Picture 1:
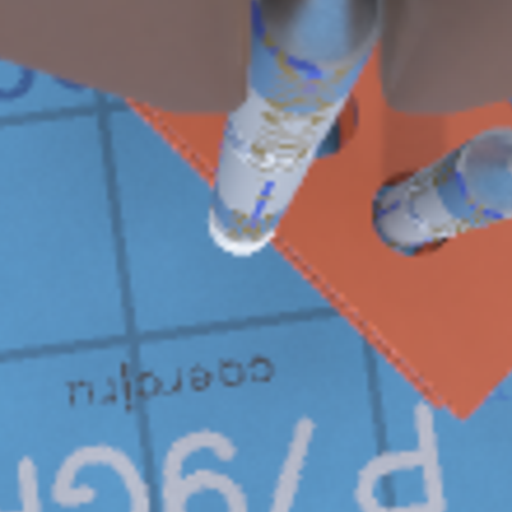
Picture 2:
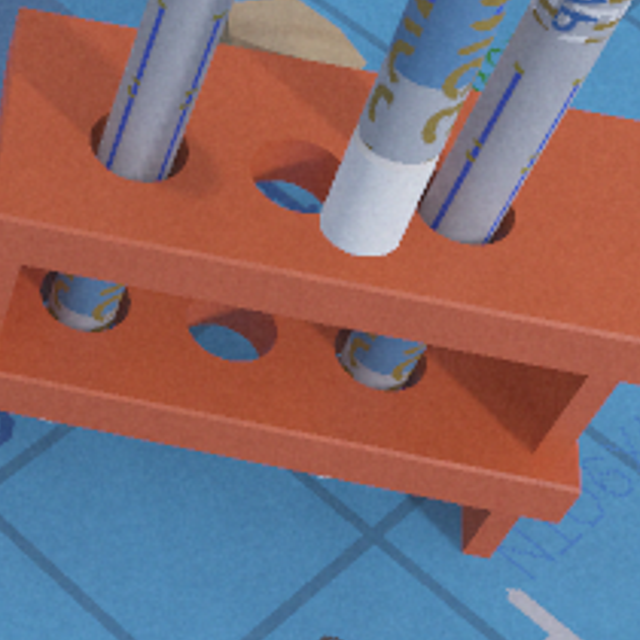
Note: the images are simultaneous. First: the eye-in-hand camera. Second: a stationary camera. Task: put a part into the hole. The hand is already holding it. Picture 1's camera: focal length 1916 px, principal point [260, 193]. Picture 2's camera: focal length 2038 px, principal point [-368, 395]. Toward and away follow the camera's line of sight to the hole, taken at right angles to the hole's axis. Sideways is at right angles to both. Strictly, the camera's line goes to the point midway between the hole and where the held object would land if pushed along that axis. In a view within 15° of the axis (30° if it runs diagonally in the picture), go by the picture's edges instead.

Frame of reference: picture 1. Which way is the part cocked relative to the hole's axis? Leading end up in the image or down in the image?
Down
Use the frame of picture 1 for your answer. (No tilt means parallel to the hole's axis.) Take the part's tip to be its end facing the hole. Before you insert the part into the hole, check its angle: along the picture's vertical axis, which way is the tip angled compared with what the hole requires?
Down
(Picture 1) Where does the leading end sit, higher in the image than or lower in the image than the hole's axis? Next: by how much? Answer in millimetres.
12.7 mm lower
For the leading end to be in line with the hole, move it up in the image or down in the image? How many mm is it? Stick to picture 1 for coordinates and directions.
12.7 mm up
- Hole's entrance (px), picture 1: [315, 115]
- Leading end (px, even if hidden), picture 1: [241, 221]
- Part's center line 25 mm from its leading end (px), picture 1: [250, 195]
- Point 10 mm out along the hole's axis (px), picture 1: [320, 106]
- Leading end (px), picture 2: [356, 234]
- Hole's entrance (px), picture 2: [300, 175]
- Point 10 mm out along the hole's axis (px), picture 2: [332, 105]
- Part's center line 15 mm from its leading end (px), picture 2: [409, 112]
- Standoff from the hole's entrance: 9.2 mm
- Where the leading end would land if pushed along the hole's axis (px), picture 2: [324, 297]
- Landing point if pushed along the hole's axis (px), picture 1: [240, 225]
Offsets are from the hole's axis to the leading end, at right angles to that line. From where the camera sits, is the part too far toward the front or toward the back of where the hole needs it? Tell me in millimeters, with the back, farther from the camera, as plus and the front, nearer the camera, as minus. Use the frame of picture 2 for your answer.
-13.7 mm
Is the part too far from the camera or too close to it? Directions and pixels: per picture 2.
Too close to the camera, by 13.7 mm.
